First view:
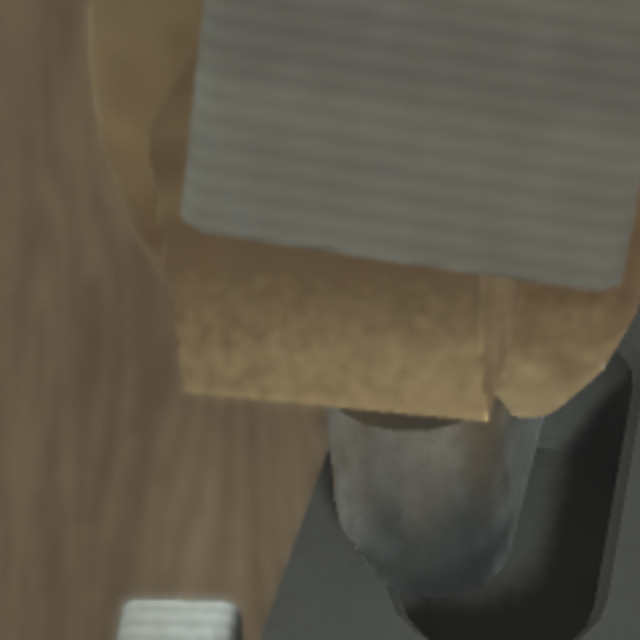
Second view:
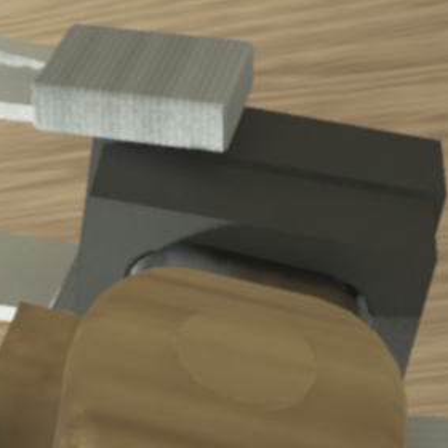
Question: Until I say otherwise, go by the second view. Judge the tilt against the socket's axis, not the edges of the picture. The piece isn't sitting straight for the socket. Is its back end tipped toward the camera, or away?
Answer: Toward

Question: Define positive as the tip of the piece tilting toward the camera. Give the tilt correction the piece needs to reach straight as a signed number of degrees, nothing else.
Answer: 5

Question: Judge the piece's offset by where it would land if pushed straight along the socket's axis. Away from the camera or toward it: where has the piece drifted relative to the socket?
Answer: Toward it

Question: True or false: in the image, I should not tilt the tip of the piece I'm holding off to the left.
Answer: False

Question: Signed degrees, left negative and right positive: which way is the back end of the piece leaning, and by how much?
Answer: -3°

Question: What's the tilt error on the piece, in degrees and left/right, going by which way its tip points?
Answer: 3° right
